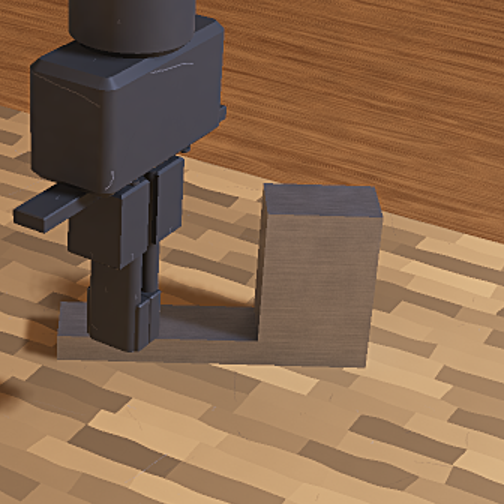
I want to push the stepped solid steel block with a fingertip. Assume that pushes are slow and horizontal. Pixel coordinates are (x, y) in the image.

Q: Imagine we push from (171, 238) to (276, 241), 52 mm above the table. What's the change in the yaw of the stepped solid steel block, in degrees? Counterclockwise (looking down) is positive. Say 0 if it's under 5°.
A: 0
